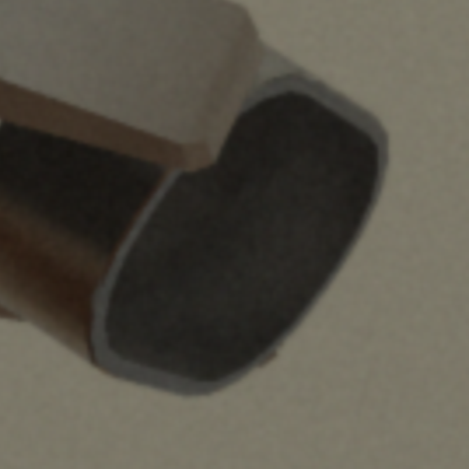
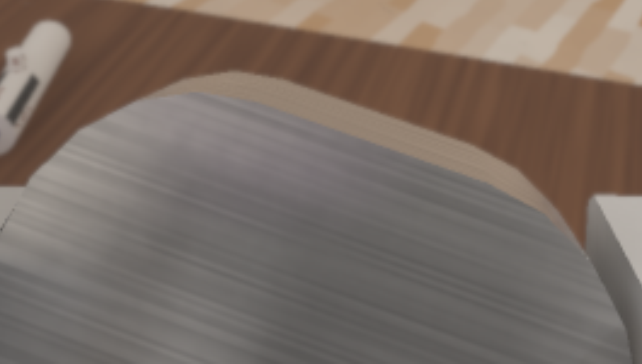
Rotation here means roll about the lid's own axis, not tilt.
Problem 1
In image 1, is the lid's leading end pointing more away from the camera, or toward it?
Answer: Toward

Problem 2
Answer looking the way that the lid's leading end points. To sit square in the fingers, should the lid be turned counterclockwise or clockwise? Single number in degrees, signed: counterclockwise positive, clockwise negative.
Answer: +17

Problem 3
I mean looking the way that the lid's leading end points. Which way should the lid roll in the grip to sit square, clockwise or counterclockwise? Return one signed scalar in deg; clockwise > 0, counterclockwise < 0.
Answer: -17

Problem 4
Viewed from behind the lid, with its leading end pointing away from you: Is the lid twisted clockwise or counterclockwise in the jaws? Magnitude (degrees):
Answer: 17° clockwise
